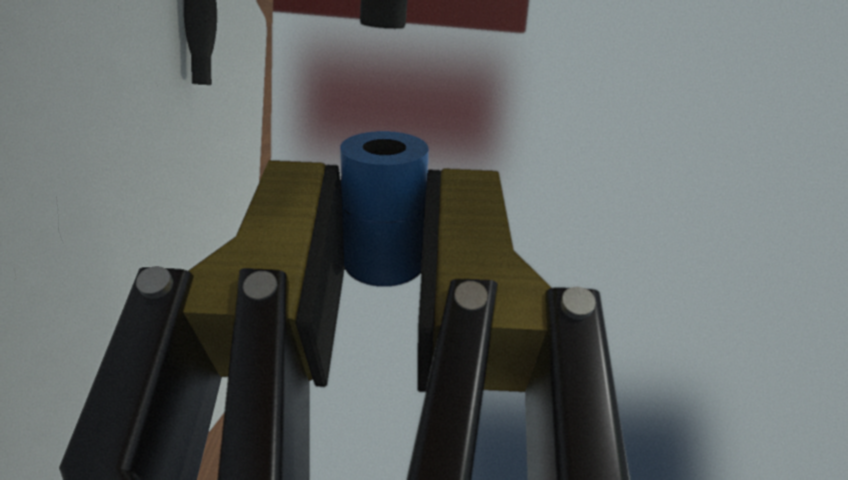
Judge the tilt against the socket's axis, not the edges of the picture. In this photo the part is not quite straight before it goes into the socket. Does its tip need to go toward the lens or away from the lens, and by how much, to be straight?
Away from the lens, 5°
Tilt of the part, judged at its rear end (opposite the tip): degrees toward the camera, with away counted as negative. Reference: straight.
-5°
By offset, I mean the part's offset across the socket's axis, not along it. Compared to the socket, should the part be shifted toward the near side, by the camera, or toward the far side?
Toward the near side, 1 mm.
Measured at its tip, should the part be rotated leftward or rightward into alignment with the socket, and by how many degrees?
Rightward, 3°
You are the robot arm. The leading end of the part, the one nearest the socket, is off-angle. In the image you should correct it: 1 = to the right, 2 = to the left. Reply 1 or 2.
1
